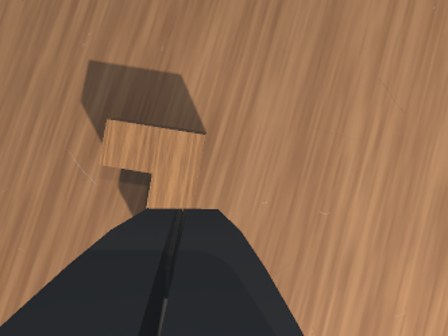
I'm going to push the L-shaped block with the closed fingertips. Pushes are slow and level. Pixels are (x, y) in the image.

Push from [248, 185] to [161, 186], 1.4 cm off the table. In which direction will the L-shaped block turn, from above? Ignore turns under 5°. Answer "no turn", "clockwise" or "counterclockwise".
clockwise
